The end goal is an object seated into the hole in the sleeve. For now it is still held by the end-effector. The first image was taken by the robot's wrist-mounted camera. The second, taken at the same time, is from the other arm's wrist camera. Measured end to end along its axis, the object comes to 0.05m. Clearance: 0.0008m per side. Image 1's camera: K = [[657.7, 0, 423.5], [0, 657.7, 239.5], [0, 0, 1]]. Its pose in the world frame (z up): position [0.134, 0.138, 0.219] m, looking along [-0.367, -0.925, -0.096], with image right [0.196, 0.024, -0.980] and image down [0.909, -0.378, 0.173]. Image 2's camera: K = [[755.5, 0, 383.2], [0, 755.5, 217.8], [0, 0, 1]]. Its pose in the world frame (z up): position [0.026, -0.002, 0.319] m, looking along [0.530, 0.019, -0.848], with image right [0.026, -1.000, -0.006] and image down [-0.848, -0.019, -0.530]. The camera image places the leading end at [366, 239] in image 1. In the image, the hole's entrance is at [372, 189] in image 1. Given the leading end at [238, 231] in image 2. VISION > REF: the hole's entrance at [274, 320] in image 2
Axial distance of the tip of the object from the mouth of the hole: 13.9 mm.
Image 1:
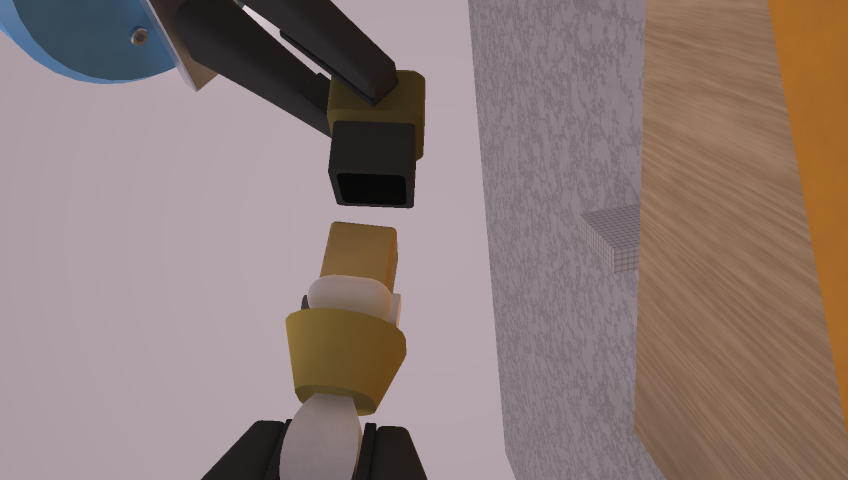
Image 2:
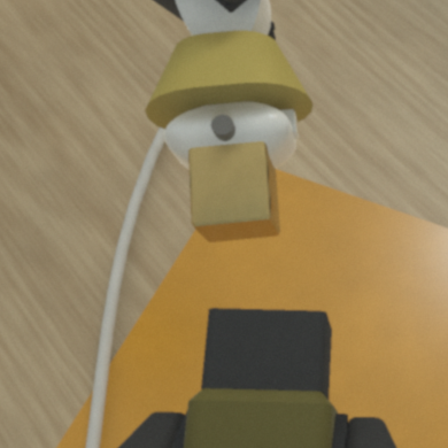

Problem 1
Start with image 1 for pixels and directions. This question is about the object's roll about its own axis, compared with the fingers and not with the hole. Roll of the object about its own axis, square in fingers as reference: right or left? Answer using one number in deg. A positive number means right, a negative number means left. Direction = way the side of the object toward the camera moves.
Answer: 0
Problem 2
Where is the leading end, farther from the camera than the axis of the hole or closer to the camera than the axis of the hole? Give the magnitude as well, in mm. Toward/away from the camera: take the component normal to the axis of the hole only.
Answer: closer, 6.6 mm
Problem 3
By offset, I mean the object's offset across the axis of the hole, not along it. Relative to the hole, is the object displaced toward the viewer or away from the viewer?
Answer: Toward the viewer
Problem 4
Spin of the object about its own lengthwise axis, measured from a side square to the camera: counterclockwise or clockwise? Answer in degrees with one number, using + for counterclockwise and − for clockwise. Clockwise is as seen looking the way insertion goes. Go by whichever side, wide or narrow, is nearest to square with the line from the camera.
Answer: 9
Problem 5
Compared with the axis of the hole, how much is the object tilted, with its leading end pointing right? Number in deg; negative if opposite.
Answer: 5
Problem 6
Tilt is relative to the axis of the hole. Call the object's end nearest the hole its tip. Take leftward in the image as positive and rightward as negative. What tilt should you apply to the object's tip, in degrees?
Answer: 5°
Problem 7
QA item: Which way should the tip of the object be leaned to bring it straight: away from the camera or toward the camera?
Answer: The tip should be leaned 7° toward the camera.
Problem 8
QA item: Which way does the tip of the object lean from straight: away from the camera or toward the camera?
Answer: The tip leans 7° away from the camera.
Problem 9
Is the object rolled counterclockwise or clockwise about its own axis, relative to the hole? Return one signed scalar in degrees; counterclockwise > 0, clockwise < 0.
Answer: 0
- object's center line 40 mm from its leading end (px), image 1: [325, 457]
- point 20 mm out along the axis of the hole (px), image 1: [365, 281]
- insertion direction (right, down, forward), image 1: [0.04, -0.92, 0.38]
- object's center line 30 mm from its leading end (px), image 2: [227, 56]
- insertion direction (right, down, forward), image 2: [-0.02, 0.95, -0.31]
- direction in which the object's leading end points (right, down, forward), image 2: [0.10, 0.97, -0.24]
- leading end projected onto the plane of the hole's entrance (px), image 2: [230, 319]
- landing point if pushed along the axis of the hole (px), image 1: [371, 174]
